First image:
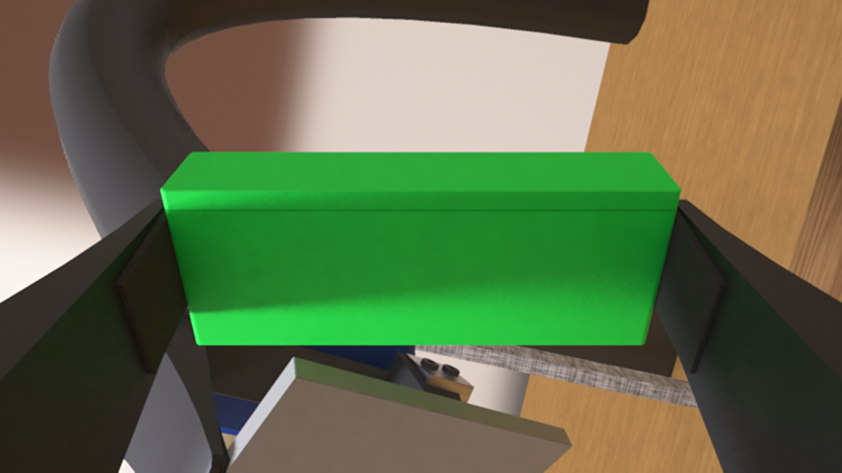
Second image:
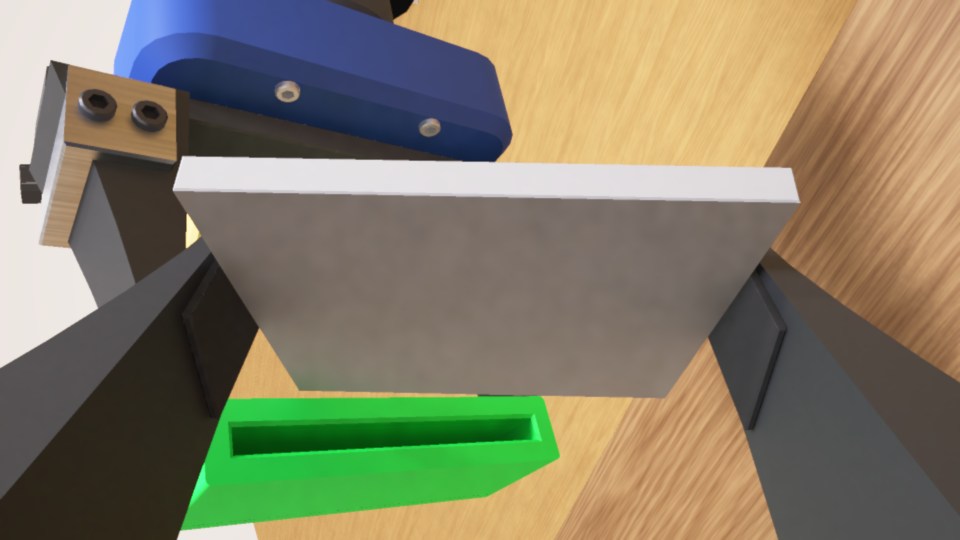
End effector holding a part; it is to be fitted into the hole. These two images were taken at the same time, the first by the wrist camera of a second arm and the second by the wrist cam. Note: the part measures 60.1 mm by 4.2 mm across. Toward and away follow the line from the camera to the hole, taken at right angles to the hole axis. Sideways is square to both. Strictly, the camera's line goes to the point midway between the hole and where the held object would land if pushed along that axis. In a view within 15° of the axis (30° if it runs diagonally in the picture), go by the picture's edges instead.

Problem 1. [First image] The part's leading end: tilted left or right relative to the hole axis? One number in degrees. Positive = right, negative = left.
33.2

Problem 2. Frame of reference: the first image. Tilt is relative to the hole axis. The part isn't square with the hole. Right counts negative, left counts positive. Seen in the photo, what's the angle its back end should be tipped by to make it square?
-33.2°

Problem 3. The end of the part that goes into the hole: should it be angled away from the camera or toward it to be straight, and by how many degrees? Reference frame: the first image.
Toward the camera, 2.5°

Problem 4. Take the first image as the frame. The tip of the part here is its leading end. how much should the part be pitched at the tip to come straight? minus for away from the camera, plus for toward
+2.5°

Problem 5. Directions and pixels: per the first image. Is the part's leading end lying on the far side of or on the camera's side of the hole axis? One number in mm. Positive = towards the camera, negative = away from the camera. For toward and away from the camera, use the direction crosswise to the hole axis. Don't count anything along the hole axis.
1.6

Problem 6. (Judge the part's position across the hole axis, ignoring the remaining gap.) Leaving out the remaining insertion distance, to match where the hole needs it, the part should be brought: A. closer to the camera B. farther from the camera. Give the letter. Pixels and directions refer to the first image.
B

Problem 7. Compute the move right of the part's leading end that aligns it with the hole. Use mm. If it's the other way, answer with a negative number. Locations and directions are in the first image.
-5.2

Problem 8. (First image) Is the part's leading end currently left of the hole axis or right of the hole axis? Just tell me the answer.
Right

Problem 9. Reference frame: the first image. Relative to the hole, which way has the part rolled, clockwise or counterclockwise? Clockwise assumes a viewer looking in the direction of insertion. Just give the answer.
Clockwise
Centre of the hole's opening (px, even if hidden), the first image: (420,318)
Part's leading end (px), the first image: (450,406)
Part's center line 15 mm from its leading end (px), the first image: (404,456)
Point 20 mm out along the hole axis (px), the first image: (420,406)
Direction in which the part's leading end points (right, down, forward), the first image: [0.55, -0.73, -0.41]
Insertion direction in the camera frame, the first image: [0.00, -0.86, -0.51]
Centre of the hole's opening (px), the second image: (405,432)
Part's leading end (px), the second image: (482,382)
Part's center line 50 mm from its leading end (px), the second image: (485,212)
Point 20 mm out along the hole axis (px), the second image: (464,388)
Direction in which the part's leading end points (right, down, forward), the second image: [0.00, 0.50, 0.87]
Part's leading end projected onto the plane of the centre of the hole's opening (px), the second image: (428,422)
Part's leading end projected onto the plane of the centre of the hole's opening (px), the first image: (452,324)
